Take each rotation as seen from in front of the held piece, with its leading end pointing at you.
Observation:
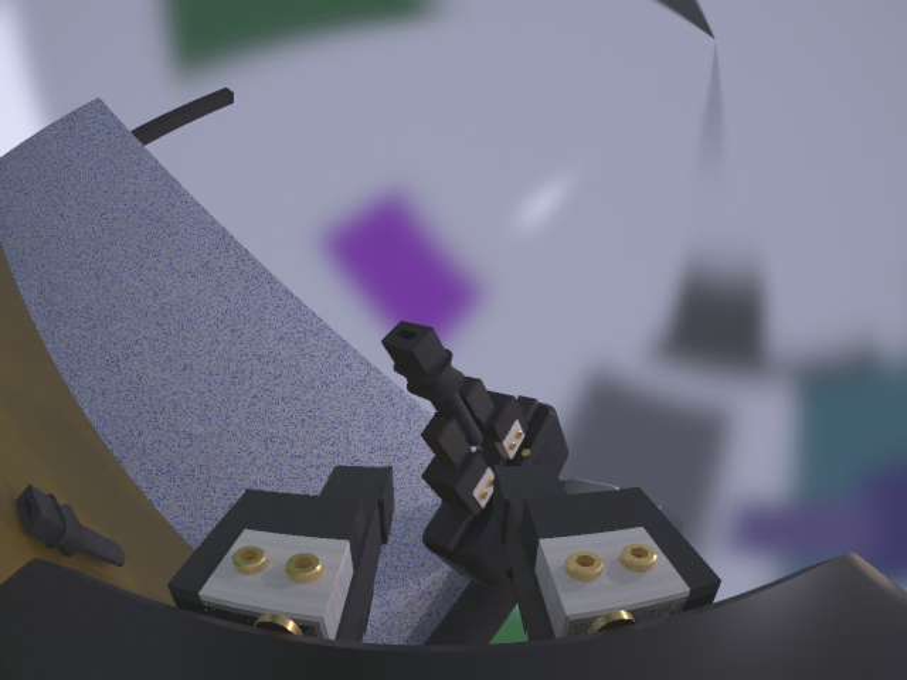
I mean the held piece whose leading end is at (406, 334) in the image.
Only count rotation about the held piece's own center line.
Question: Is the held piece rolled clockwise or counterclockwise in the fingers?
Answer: Clockwise

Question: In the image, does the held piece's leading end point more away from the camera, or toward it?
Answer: Toward
